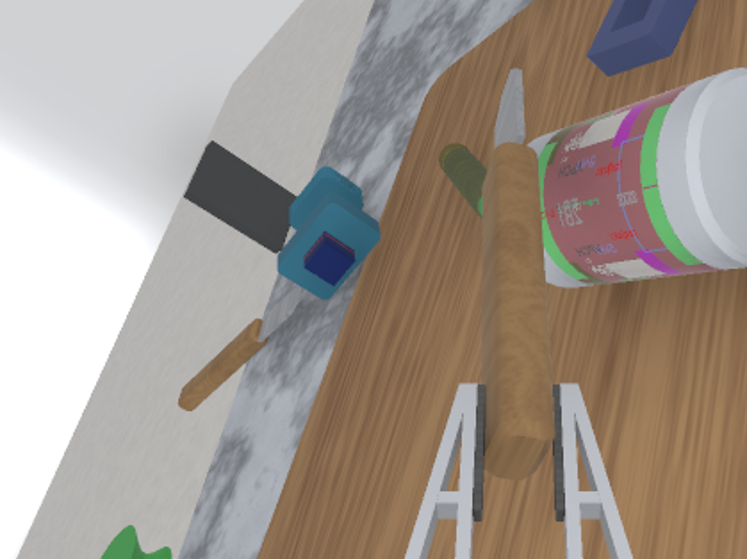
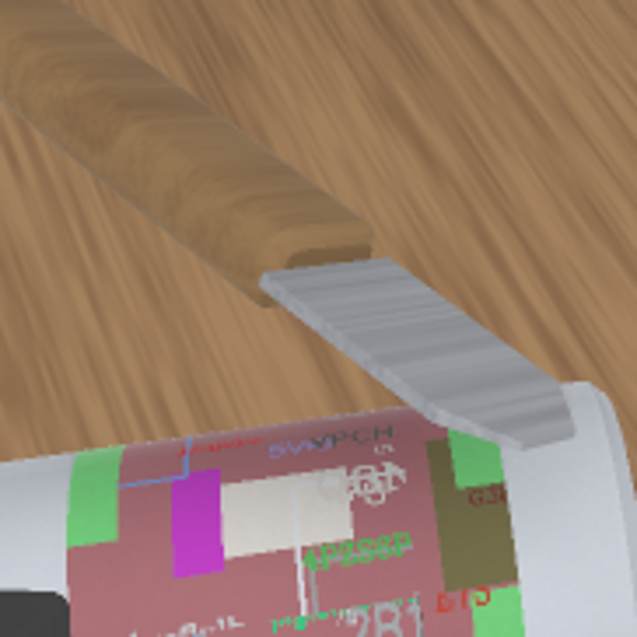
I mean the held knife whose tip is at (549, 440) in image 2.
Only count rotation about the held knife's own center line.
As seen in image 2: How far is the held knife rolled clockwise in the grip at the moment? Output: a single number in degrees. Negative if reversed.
-17.4
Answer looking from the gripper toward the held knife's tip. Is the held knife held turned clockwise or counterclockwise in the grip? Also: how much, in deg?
17.4° clockwise
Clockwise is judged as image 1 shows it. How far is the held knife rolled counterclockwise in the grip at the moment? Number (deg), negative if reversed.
-17.4
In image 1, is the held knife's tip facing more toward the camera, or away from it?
away
